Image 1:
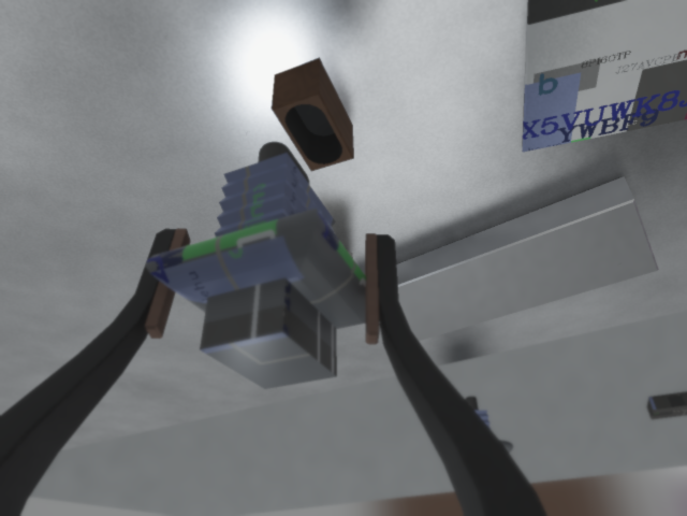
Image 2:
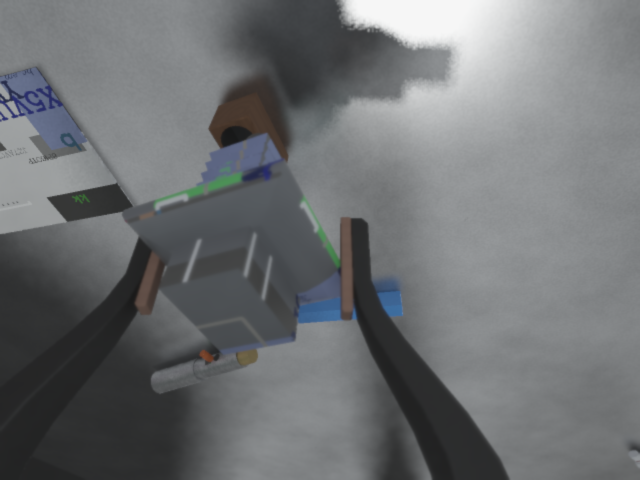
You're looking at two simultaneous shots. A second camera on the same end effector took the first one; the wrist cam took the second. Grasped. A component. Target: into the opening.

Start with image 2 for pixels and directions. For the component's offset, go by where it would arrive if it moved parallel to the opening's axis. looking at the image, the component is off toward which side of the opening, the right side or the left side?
the right side
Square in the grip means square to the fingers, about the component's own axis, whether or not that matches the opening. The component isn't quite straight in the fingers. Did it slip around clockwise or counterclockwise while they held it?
It slipped around counterclockwise, 23.6 degrees.
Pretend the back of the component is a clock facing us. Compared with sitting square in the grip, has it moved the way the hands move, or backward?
It has moved backward, 23.6°.
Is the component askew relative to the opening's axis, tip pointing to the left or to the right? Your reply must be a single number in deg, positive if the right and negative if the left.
0.0
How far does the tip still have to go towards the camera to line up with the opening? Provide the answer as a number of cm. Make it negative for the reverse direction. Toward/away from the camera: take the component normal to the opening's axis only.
-0.6
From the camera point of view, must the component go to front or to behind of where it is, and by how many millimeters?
To behind, 6 mm
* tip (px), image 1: (285, 165)
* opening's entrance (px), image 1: (314, 136)
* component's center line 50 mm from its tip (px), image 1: (273, 353)
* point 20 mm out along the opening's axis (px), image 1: (313, 196)
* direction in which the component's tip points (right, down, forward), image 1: [-0.02, -0.83, 0.56]
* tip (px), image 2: (268, 159)
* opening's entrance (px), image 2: (247, 156)
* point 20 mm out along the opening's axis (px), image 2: (233, 200)
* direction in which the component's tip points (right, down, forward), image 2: [0.06, -0.70, 0.72]
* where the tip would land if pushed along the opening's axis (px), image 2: (272, 146)
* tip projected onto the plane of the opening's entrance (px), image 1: (286, 147)
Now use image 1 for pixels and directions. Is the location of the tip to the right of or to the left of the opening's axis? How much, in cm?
left, 0.7 cm
